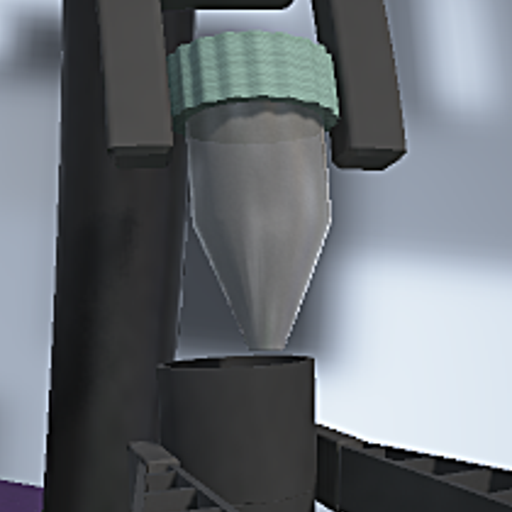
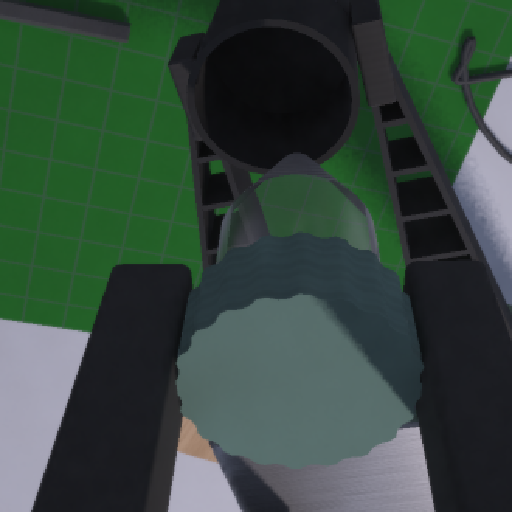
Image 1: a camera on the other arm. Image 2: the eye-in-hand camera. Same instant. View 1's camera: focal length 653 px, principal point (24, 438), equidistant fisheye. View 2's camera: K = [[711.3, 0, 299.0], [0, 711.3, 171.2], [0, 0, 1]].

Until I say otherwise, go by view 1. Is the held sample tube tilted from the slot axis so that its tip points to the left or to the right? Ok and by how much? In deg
left, 3 deg

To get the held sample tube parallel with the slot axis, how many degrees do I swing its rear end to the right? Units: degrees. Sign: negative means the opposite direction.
-3

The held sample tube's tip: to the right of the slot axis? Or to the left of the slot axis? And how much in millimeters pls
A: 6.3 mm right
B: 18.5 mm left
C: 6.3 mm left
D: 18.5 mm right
A

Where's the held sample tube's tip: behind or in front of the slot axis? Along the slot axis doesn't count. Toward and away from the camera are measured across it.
in front

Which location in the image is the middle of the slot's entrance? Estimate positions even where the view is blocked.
(234, 361)

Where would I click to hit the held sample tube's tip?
(265, 349)

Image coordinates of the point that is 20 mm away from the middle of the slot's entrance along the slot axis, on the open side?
(227, 263)

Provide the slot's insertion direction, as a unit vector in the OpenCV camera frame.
[0.09, 0.98, 0.17]

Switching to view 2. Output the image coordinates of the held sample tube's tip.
(297, 167)

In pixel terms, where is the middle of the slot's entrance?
(273, 102)

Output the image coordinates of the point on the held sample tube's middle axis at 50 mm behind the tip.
(299, 358)

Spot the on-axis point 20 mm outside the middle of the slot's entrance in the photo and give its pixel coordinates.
(264, 155)

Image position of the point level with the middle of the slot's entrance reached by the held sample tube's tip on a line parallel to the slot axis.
(297, 159)

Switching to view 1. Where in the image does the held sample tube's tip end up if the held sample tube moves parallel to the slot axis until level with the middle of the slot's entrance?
(266, 364)

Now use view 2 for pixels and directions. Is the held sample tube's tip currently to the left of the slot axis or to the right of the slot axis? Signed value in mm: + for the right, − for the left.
+6.1

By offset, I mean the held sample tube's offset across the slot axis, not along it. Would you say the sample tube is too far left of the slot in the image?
No

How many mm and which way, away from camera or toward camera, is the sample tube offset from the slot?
12.0 mm away from the camera.

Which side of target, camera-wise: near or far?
Far.

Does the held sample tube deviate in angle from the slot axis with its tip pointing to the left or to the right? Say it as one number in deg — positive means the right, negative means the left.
-3

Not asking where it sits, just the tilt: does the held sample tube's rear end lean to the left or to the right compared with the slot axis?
right
